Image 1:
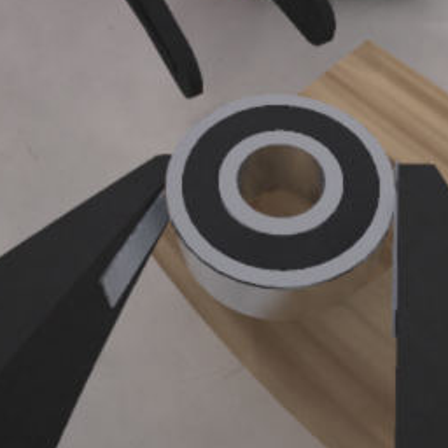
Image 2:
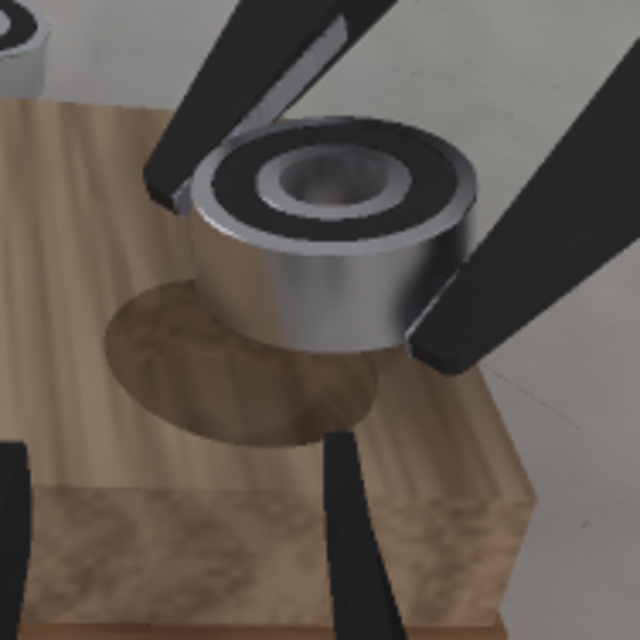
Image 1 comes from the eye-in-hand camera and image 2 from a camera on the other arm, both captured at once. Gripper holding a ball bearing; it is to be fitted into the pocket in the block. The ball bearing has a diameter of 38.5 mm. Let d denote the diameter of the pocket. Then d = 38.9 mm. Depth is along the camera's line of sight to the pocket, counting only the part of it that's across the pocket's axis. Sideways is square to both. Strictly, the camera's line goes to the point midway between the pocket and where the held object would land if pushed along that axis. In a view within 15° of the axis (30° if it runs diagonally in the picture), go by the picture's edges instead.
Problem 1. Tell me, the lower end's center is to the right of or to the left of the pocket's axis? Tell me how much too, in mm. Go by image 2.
Right, 10 mm

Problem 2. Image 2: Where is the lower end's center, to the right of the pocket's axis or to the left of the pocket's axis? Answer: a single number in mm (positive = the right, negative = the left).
10

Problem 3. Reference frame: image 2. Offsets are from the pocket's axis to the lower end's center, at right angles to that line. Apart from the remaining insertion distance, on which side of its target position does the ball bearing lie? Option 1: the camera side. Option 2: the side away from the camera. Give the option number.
2

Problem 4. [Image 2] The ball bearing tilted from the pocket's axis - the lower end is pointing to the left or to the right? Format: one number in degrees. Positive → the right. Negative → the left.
12

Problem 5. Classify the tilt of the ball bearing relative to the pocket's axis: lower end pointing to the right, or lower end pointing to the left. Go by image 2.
Right
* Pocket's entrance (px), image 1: (323, 209)
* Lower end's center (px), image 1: (280, 223)
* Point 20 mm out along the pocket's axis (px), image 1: (311, 162)
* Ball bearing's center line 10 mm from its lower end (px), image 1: (280, 194)
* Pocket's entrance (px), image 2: (242, 357)
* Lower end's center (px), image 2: (334, 273)
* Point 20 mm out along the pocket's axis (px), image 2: (267, 238)
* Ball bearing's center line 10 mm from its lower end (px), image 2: (334, 210)
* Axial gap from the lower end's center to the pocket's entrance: 14 mm
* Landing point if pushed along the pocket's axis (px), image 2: (315, 352)
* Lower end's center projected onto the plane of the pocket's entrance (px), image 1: (292, 249)

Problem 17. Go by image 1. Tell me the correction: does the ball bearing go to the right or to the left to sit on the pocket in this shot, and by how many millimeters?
To the right, 9 millimeters

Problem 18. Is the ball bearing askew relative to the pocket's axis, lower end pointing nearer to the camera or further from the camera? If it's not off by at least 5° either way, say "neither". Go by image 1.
neither
